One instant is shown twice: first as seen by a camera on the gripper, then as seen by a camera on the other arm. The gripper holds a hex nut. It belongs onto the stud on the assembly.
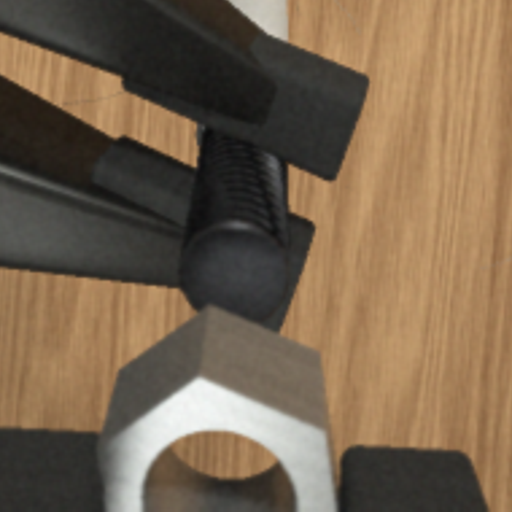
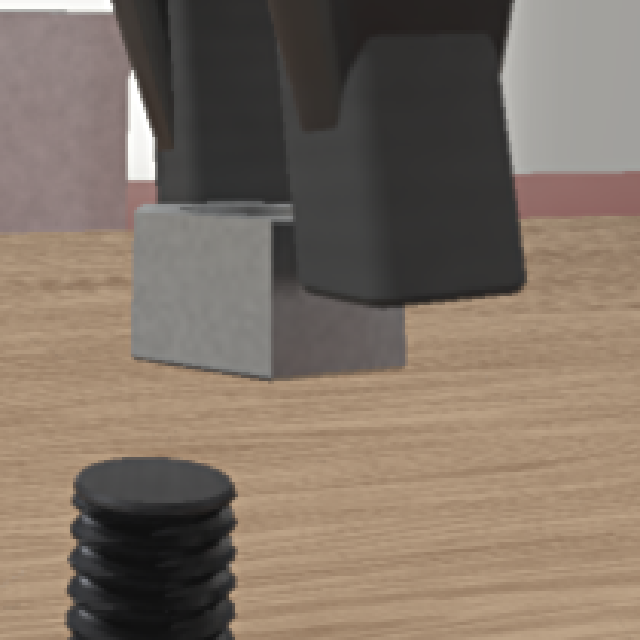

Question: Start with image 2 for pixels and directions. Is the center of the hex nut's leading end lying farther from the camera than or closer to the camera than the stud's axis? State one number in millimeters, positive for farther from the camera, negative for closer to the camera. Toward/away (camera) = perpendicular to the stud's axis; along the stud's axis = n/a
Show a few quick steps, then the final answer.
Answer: Image 2: leading end at (263, 349), stud at (154, 478)
Image 1: leading end at (227, 413), stud at (233, 277)
Let g be the gap along the axis, d the offset away from image 2's camera, and s the offset to the right in image 2
s ≈ 6.5 mm
In image 2 it looks 7.4 mm out along the axis: 0.96 g + 0.27 d - 0.01 s = 7.4
In image 1 it looks 0.3 mm across the axis (right is positive): 0.95 d - 0.3 s = 0.3
Solving: g = 7.1 mm, d = 2.4 mm
Answer: 2.4
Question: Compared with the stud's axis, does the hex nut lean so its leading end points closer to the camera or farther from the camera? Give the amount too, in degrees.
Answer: Farther, 1 degree
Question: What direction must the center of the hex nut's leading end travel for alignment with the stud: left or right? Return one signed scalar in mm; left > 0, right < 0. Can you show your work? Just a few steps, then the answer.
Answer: Leading end at (263, 349), stud at (154, 478)
Gap along the axis ≈ 7.2 mm
Pushed straight on, it lands at (262, 472)
Its miss has a component of 107.5 px right
Scale that way ≈ 16.59 px/mm
Offset = 107.5 / 16.59 = 6.5 mm
Answer: 6.5
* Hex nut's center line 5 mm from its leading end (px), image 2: (264, 267)
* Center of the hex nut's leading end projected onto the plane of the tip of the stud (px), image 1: (231, 351)
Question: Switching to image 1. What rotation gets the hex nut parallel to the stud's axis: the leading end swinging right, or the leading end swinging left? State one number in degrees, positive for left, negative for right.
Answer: 1
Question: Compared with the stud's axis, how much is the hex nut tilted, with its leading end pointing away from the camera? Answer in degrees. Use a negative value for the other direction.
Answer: 1
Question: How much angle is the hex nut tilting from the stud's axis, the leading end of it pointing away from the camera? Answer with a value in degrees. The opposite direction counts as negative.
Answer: 1
